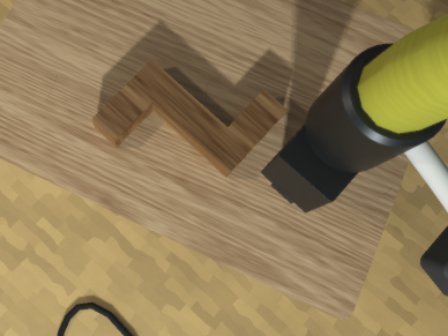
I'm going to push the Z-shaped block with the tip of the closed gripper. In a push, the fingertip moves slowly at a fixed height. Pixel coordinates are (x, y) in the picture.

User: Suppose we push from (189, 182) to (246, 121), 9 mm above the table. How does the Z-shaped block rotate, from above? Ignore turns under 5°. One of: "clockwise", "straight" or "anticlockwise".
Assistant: anticlockwise
